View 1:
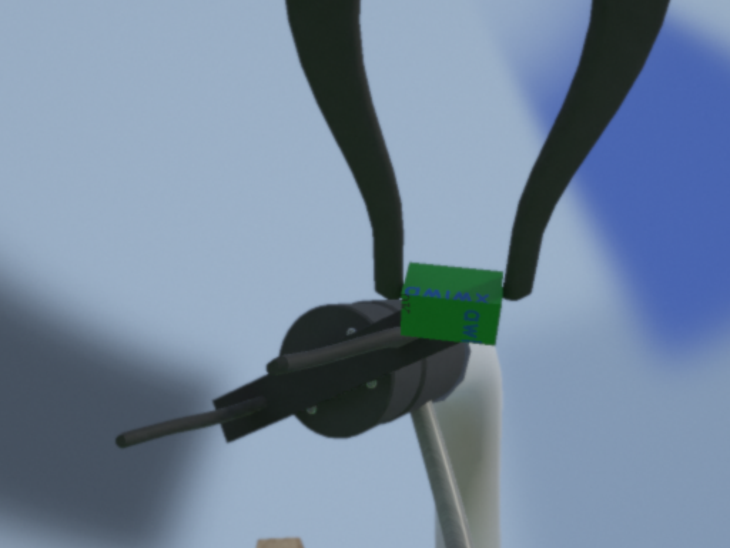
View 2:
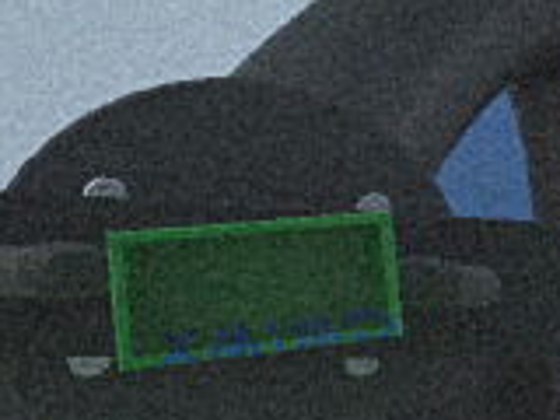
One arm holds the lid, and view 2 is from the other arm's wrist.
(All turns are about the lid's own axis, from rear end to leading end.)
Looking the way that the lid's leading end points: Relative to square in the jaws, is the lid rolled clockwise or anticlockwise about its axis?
clockwise
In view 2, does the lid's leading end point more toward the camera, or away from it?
toward
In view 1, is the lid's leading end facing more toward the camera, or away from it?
away
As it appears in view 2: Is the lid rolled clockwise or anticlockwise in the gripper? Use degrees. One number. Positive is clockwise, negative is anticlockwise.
-9
